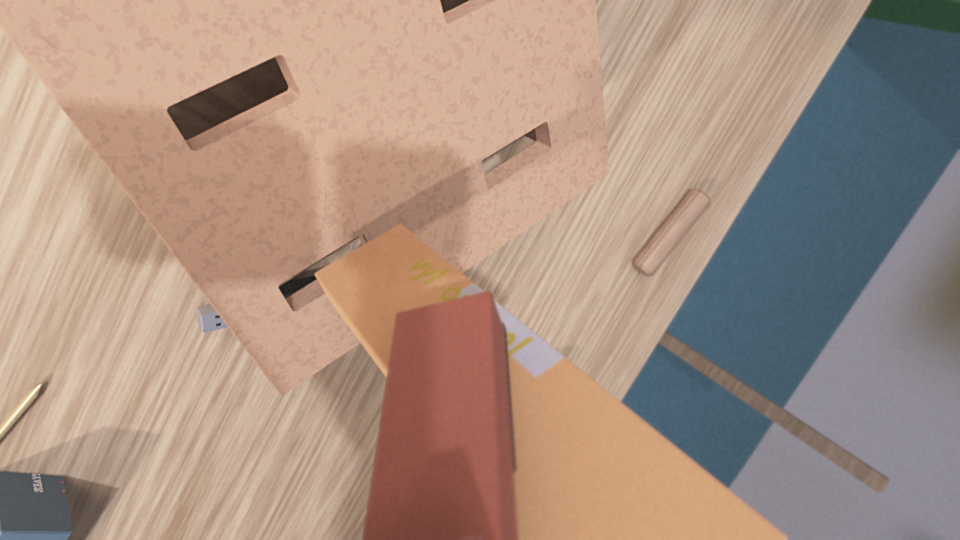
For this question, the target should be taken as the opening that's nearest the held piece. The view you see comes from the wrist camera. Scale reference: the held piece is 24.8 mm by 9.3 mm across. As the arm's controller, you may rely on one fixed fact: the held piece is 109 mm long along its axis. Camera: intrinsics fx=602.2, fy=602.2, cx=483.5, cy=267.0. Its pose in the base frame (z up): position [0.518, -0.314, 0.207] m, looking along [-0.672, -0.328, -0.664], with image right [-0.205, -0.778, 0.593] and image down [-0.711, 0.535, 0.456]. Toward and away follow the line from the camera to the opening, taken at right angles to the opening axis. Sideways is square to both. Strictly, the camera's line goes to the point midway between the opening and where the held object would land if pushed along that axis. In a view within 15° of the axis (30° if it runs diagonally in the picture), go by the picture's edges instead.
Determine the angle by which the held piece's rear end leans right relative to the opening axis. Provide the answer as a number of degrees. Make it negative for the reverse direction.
-1

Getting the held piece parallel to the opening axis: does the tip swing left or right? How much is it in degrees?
1 degree left

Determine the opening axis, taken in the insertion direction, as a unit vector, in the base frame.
[0.00, 0.00, -1.00]

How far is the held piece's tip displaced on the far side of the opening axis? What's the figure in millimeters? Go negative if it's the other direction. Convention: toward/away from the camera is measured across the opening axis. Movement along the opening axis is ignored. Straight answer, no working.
-2.7

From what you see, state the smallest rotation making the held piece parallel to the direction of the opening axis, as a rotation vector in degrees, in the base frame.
[3, -8, 0]

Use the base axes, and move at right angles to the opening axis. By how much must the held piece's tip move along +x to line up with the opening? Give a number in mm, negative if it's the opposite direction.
-4.6

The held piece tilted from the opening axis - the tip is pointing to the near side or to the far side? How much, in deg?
9 degrees to the far side

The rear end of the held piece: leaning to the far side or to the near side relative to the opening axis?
Near side

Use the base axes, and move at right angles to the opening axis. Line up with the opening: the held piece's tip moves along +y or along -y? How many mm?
7.8 mm +y

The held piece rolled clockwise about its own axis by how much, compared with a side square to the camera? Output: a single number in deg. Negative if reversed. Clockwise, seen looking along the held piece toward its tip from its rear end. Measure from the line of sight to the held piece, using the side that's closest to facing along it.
14
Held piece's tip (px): [366, 262]
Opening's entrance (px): [328, 272]
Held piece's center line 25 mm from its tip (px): [407, 305]
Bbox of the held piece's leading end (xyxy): [313, 223, 414, 301]
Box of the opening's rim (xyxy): [276, 232, 376, 313]
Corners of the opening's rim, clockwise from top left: [276, 285], [363, 232], [376, 260], [294, 313]
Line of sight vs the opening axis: 38 degrees
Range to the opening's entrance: 16.5 cm
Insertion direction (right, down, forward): [-0.59, -0.46, 0.66]
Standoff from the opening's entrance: 10.5 mm
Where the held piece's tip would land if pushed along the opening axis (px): [347, 244]
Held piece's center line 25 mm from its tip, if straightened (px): [417, 312]
